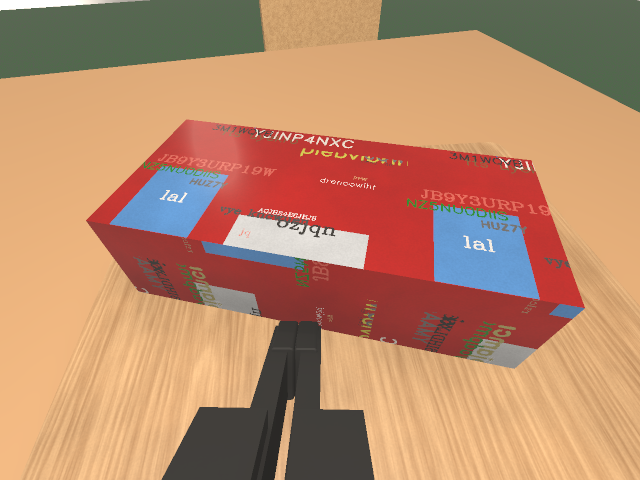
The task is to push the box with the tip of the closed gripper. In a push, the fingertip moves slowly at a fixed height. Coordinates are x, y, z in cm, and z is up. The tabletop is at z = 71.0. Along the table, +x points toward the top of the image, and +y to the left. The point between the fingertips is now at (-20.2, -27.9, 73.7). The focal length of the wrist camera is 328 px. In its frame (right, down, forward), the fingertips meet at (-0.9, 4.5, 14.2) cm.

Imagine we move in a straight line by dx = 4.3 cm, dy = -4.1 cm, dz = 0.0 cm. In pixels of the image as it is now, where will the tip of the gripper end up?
(382, 265)

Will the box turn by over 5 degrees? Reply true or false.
true

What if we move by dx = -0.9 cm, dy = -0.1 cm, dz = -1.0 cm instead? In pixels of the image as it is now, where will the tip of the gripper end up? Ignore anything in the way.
(301, 373)

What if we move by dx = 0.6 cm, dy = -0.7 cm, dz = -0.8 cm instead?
(314, 338)

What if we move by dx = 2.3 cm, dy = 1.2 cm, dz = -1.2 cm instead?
(277, 309)

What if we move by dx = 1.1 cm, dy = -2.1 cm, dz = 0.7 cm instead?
(347, 312)

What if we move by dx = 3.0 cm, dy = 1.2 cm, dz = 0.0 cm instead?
(277, 285)

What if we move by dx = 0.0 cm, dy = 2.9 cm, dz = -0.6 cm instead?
(234, 349)

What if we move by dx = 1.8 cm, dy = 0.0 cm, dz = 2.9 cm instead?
(297, 268)
